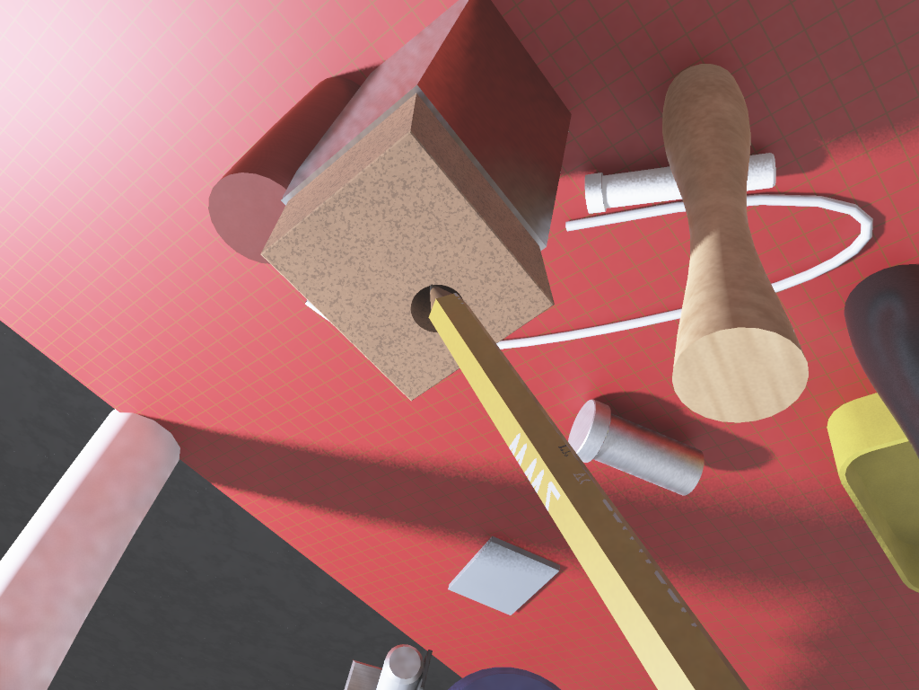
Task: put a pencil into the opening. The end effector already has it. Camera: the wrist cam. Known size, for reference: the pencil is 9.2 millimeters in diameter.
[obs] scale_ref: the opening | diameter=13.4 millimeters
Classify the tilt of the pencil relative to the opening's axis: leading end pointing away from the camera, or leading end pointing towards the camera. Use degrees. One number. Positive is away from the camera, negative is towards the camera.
+1
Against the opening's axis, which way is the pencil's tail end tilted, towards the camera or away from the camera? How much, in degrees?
Towards, 1 degree
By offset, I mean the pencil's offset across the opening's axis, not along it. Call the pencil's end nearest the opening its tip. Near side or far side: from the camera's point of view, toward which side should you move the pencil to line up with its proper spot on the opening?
Far side
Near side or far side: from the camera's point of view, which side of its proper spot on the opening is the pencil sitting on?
Near side
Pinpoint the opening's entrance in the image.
(437,309)
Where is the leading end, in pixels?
(431,286)
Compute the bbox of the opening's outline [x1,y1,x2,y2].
[410, 284, 465, 332]
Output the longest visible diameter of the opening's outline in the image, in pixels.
54 px
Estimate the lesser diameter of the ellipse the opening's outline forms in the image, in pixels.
48 px
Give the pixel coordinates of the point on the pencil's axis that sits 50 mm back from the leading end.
(512,406)
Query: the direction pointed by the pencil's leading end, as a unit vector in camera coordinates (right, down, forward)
[-0.32, -0.49, 0.81]
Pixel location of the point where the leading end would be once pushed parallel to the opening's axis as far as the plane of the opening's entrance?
(432,274)
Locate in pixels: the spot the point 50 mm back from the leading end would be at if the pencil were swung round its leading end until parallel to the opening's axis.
(426,416)
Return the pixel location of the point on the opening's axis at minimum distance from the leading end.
(437,321)
